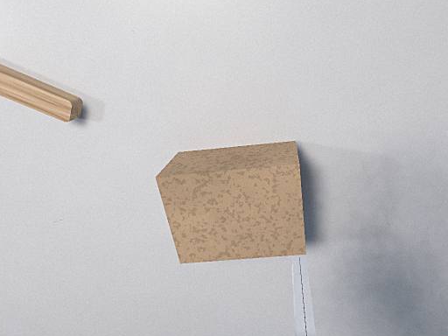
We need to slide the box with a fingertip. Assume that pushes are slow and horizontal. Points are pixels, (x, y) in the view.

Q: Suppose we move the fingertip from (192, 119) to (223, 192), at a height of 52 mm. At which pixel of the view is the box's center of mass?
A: (239, 200)

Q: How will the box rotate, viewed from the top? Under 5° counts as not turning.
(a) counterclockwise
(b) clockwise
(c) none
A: c
